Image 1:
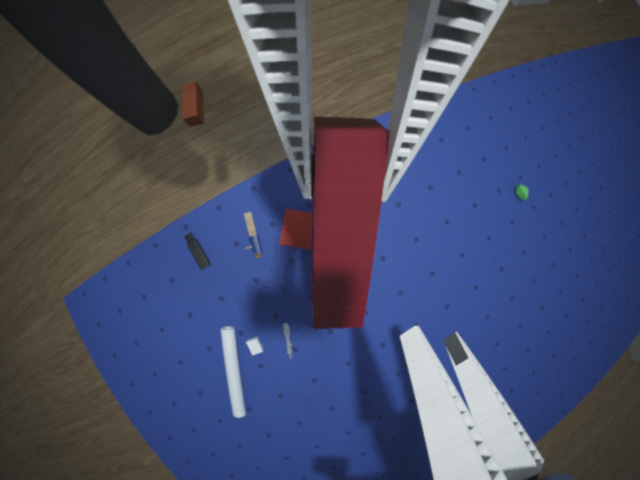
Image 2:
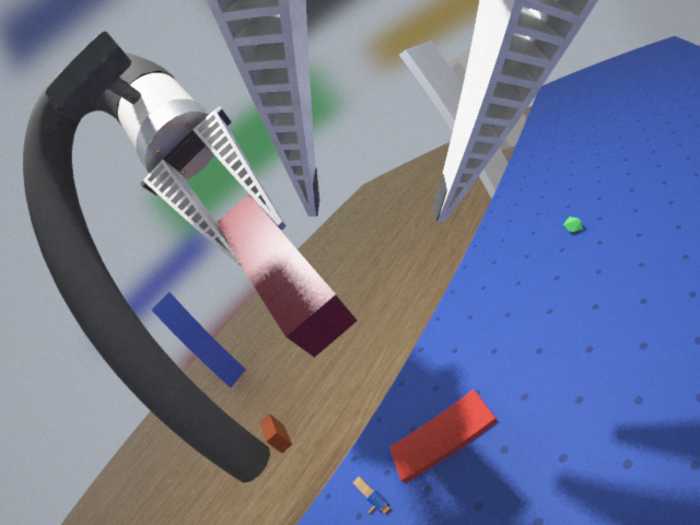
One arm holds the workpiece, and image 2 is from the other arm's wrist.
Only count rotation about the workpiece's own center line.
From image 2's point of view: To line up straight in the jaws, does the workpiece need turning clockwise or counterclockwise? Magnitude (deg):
counterclockwise, 4.1 deg
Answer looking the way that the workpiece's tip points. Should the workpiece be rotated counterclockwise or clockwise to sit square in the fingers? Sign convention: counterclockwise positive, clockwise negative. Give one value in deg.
-4.1
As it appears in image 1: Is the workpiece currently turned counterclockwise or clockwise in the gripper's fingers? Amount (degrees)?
counterclockwise, 4.1 deg
